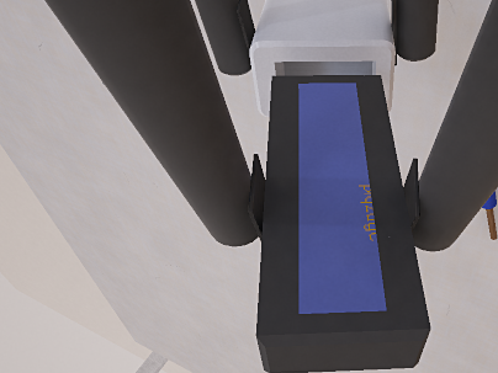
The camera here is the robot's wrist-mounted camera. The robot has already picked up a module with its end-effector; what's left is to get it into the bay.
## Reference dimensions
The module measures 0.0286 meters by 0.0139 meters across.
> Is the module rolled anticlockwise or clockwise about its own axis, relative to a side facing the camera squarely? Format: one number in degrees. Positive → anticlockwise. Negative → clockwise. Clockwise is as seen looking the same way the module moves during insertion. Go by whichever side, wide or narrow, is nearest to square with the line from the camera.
-4

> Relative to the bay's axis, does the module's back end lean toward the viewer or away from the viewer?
away

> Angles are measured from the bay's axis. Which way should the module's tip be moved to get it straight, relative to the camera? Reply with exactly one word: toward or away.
away

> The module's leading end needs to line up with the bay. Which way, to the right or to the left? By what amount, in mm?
0.2 mm left

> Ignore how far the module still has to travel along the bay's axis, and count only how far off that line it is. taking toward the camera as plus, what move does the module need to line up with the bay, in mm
-5.9 mm

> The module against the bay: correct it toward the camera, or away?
away

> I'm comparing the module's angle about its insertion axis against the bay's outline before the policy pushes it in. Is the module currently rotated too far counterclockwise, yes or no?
No.

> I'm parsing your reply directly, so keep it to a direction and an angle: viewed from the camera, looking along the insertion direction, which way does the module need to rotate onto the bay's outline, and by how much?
counterclockwise 2°

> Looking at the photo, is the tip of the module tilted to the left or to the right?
To the left.

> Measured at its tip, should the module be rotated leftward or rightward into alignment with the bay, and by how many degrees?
Rightward, 4°
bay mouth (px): (326, 85)
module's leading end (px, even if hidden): (326, 94)
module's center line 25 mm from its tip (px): (330, 156)
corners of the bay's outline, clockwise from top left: (274, 61), (376, 61), (374, 106), (279, 107)
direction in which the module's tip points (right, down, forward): [-0.06, -0.76, 0.65]
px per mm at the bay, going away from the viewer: 2.9
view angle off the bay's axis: 29°
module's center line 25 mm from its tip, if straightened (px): (323, 148)
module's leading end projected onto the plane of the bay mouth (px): (327, 67)
